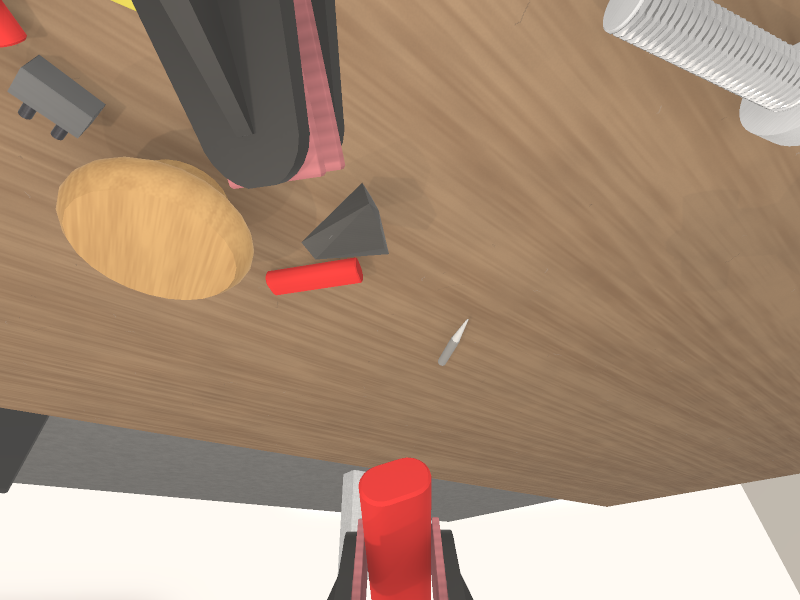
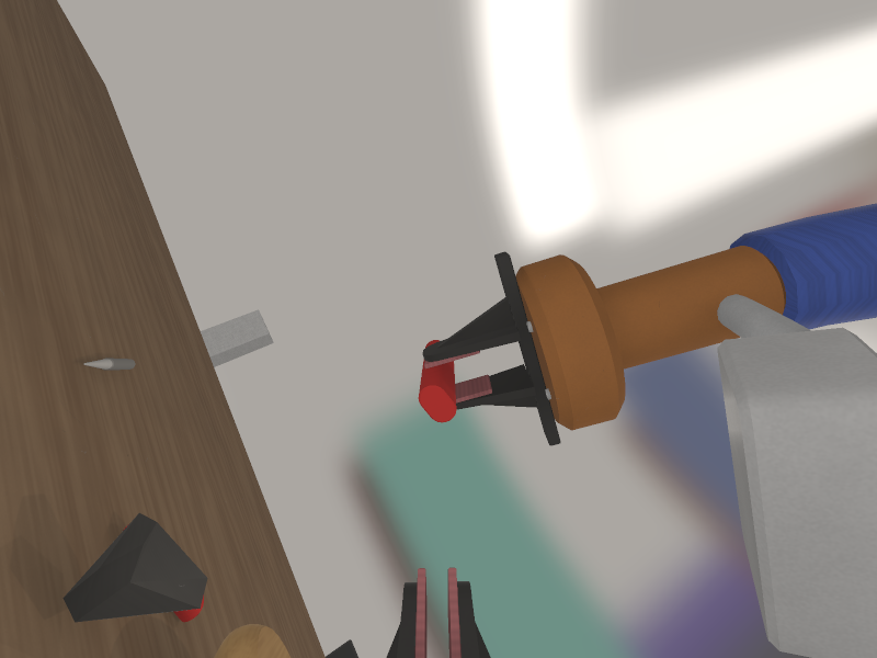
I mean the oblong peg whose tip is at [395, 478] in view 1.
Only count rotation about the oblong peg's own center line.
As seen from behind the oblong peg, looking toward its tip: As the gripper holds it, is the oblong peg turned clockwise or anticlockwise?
clockwise

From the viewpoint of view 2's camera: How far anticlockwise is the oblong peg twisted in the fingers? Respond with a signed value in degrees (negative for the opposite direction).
+19

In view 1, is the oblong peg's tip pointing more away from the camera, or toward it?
toward

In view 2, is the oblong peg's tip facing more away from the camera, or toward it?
toward

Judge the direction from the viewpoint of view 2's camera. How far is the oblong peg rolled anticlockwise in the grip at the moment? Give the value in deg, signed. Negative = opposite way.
+19

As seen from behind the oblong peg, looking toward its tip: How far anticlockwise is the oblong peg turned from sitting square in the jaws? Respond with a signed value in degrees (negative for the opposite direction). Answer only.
-19
